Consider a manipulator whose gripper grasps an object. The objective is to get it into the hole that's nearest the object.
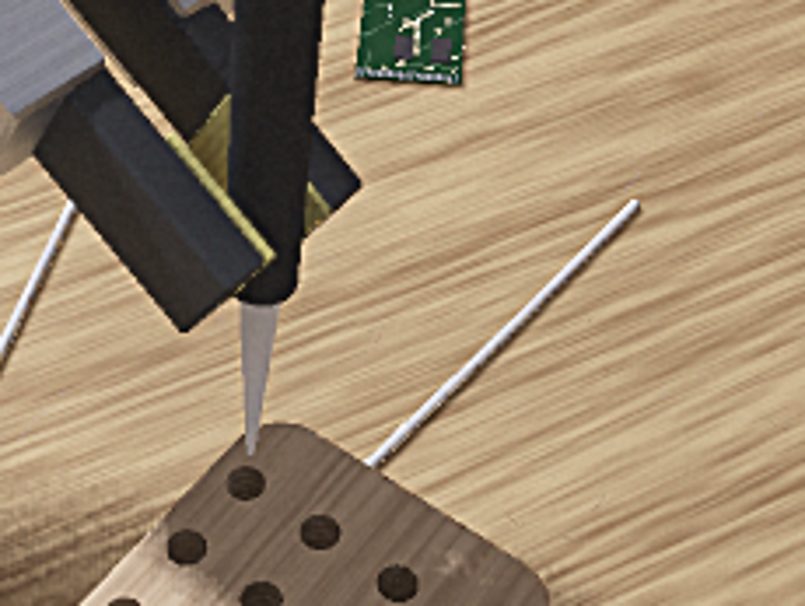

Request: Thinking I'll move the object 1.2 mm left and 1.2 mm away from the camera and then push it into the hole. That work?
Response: Not yet. Tilt the object's rear end 4° left and 4° toward the camera, pivoting on its bottom. Then make that move, and push it straight in.
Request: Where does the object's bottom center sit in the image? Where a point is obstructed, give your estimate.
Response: (250, 452)
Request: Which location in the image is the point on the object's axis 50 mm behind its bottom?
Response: (261, 276)
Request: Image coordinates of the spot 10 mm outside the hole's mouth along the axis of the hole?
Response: (244, 457)
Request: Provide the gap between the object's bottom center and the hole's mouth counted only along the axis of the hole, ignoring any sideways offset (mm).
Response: 13.4 mm
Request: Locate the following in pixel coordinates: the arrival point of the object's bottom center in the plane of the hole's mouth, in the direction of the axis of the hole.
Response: (251, 487)
